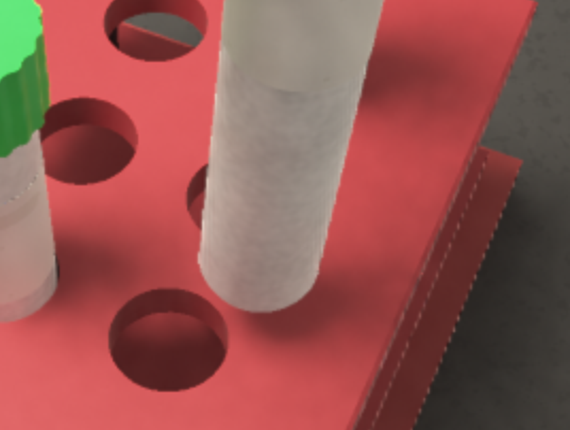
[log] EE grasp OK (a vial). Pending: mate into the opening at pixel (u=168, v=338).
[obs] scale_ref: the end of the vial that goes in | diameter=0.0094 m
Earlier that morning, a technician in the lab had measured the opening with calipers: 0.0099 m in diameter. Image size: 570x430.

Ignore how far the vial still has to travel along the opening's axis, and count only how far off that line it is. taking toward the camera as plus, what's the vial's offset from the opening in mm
-3.2 mm
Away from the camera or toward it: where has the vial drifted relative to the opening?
Away from it
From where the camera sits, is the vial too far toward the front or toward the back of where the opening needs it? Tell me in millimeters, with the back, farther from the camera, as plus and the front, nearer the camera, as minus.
+3.2 mm
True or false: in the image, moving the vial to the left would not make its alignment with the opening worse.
True
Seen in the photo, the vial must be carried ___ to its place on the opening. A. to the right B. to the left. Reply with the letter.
B
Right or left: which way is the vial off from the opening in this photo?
It's off to the right.
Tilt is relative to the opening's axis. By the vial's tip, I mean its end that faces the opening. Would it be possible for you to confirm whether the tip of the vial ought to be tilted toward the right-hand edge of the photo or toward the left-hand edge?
It ought to be tilted toward the right-hand edge.
